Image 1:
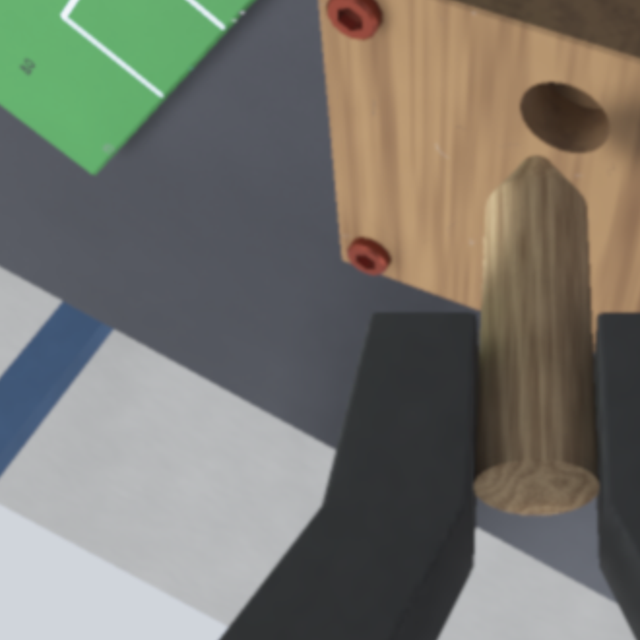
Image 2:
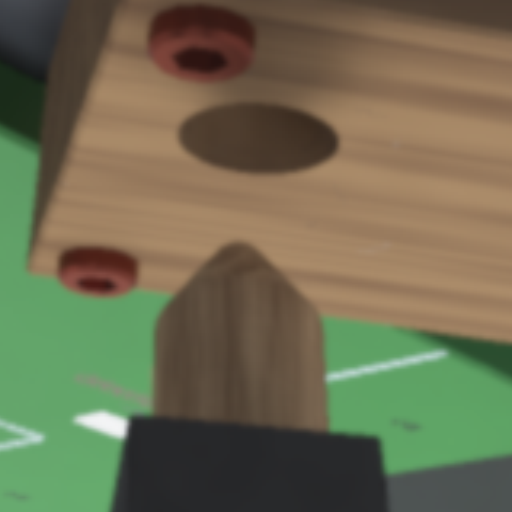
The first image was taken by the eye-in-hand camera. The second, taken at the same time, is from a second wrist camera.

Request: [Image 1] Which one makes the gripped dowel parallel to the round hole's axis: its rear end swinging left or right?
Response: Left
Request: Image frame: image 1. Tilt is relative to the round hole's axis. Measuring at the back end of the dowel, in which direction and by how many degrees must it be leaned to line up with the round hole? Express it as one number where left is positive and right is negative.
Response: +19.7°
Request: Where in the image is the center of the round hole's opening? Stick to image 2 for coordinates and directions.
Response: [258, 140]
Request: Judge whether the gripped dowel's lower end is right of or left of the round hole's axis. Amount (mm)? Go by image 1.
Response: 0 mm
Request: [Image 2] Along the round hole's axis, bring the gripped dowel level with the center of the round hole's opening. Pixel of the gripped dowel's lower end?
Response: [245, 140]
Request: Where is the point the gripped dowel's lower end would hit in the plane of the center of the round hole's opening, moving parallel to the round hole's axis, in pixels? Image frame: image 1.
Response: [562, 112]
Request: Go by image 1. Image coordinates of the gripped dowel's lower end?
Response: [536, 164]
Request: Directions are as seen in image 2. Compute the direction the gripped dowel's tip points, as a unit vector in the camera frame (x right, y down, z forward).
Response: [0.00, -0.73, 0.69]
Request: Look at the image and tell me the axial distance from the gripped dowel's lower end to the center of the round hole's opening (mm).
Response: 9
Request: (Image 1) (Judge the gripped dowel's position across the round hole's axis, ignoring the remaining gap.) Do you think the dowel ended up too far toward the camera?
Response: Yes
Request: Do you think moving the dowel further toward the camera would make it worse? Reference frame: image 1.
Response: Yes
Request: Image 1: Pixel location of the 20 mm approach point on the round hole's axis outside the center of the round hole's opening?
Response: [502, 242]
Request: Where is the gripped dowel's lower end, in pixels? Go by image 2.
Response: [237, 257]
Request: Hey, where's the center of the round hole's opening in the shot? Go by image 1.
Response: [564, 118]
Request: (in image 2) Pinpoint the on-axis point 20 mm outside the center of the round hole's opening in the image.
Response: [241, 414]
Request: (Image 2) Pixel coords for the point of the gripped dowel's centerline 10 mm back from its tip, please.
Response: [239, 373]
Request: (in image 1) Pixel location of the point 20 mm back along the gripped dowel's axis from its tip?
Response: [536, 313]
